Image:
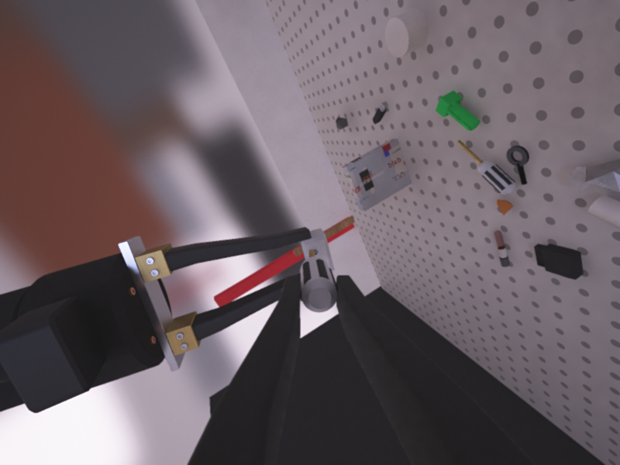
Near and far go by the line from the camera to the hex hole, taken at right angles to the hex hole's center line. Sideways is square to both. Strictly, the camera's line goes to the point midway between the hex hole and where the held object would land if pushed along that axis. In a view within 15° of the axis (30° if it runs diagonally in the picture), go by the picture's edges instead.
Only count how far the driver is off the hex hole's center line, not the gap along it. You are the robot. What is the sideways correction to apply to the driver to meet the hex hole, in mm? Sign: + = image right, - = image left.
+2.1 mm

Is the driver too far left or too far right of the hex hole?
left

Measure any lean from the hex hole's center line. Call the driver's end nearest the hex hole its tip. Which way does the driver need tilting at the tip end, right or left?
Left

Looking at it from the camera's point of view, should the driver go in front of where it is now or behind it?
behind

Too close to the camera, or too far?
Too close.

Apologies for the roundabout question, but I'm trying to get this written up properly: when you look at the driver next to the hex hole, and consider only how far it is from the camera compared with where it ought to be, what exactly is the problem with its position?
It's too close to the camera
